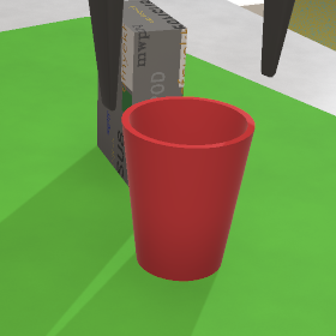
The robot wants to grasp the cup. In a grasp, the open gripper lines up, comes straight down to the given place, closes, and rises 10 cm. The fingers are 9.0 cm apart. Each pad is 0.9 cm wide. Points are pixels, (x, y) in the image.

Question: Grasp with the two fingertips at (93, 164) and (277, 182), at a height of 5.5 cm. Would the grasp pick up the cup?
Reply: Yes.
